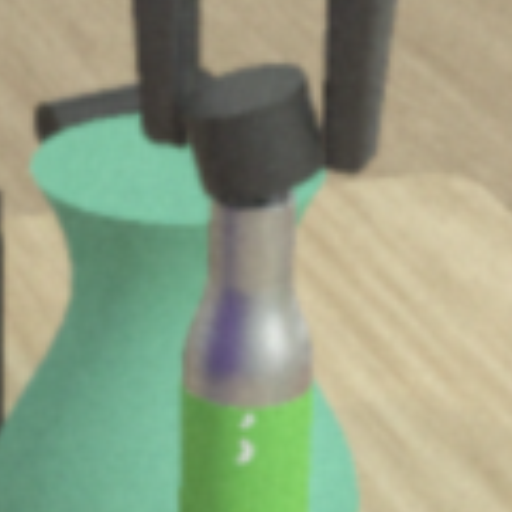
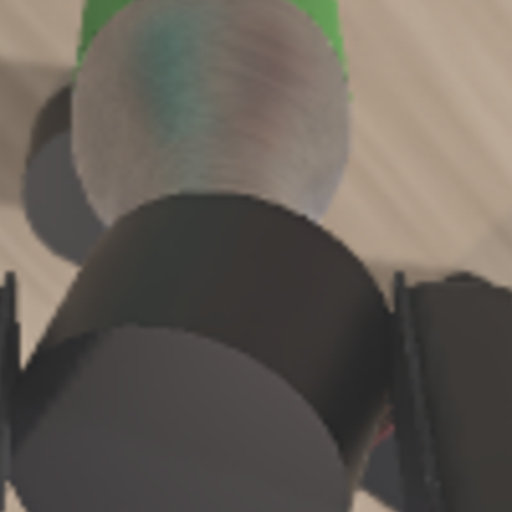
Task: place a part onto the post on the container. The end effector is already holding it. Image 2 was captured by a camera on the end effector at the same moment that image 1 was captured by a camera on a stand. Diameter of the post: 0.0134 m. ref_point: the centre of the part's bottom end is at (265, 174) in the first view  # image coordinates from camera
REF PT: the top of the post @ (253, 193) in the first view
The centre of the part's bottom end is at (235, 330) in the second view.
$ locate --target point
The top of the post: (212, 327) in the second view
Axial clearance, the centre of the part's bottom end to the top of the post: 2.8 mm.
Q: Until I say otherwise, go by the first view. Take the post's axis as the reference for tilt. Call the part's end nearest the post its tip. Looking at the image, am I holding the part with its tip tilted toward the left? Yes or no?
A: No
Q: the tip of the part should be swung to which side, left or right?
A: left
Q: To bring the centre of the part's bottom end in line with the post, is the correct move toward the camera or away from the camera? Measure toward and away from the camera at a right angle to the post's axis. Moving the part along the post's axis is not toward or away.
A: Toward
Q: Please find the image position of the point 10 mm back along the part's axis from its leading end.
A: (249, 114)
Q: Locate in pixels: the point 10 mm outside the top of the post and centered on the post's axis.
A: (254, 132)
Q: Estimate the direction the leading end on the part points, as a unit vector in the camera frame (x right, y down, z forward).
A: [0.23, 0.88, 0.42]
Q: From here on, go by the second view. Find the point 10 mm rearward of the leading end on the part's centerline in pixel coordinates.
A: (191, 431)
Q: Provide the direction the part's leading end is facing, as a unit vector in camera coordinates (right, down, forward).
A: [0.26, -0.60, 0.76]
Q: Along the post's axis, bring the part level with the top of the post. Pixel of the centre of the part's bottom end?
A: (235, 307)
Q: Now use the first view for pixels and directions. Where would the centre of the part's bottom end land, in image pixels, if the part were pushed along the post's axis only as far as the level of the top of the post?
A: (264, 191)
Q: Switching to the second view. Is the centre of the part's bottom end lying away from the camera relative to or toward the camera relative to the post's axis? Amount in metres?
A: Toward, 0.001 m
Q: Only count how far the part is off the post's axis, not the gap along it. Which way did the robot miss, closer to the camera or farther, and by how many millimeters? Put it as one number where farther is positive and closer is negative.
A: -1 mm
